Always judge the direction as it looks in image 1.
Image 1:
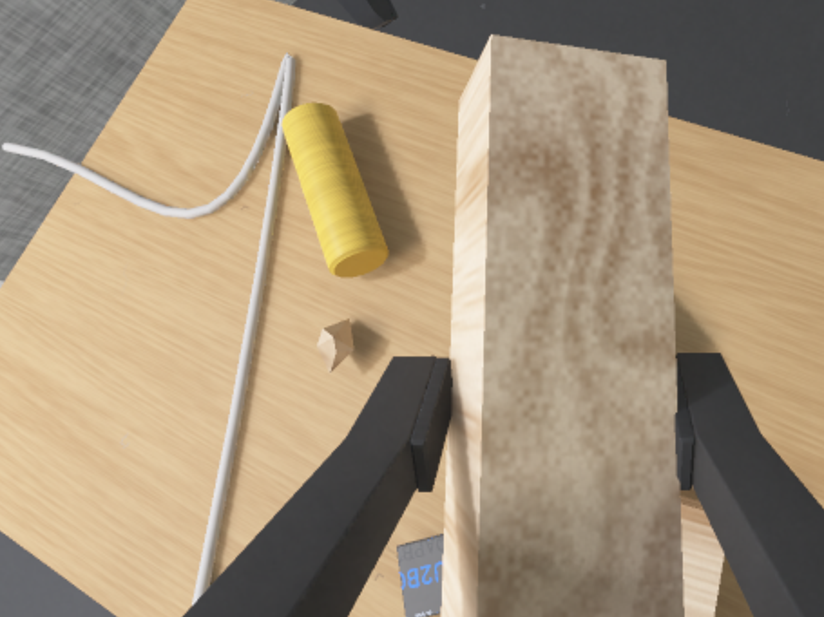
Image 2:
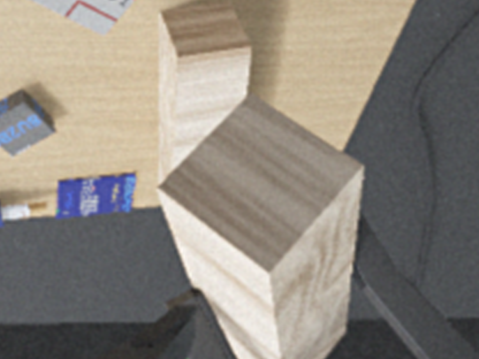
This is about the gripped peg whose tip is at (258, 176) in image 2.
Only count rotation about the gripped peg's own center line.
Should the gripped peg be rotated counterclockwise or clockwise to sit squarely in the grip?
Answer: counterclockwise
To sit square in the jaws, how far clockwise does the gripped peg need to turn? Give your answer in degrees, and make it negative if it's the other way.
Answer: -20
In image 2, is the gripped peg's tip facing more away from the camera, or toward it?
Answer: toward
